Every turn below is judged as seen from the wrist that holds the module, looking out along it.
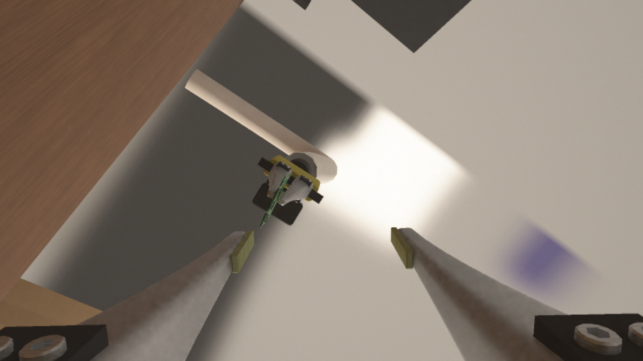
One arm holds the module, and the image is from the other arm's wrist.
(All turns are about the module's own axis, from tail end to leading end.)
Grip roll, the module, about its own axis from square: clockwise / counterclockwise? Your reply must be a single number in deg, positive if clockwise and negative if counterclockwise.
6
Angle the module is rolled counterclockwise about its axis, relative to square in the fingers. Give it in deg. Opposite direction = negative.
-6
